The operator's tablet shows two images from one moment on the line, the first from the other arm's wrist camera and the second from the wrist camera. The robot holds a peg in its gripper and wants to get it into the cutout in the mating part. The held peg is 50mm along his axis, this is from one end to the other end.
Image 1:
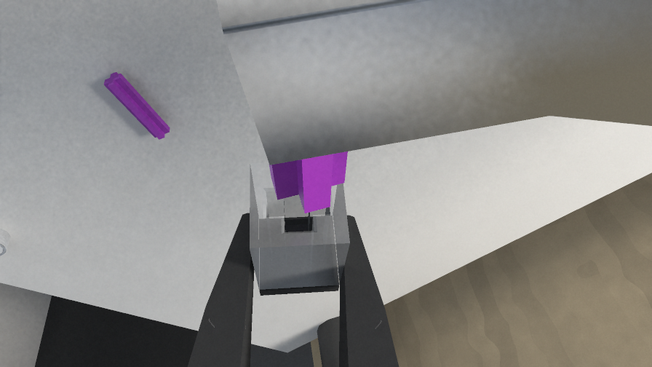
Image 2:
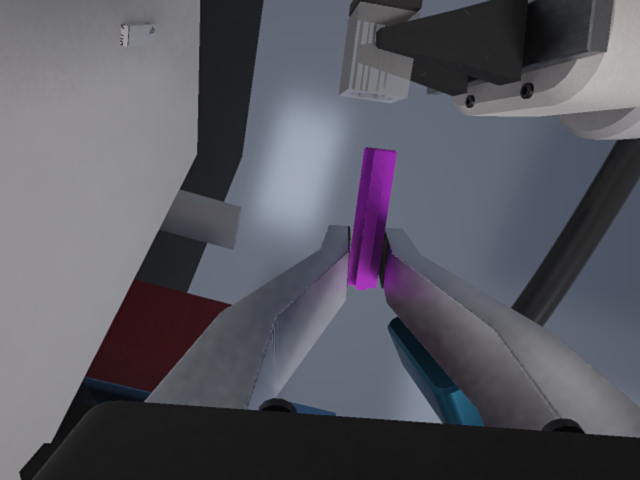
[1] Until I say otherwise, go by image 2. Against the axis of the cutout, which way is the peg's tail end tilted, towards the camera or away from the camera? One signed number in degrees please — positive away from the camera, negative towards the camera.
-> 2
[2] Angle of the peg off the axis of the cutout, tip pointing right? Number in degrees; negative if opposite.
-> 0
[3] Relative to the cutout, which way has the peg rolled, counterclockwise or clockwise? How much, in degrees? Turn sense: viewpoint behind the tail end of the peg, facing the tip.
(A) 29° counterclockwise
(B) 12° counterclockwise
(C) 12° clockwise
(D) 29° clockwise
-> B
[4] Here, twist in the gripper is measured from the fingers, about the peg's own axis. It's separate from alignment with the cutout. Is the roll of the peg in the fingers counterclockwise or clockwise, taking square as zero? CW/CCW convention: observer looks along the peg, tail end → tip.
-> Counterclockwise
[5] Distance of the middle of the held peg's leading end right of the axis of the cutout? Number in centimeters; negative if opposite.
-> 0.58
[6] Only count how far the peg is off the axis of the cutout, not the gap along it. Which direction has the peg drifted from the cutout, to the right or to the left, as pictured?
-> It has drifted to the right.
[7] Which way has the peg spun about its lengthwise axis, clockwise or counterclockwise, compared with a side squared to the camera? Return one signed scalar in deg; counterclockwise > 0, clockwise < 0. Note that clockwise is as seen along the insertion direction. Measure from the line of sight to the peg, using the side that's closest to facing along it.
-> -3
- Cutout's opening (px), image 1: [297, 201]
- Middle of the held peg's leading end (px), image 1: [307, 182]
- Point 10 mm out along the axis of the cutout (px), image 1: [297, 175]
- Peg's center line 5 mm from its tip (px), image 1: [307, 166]
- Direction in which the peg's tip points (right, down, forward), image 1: [-0.02, 0.50, 0.87]
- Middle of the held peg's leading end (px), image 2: [380, 148]
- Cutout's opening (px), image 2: [371, 96]
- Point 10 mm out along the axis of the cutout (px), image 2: [366, 126]
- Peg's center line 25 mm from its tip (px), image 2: [370, 219]
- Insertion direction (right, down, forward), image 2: [0.12, -0.97, -0.20]
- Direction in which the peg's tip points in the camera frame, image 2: [0.11, -0.96, -0.24]
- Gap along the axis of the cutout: 1.66 cm
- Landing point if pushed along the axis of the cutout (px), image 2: [388, 98]
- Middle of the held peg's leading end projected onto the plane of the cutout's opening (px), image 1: [306, 226]
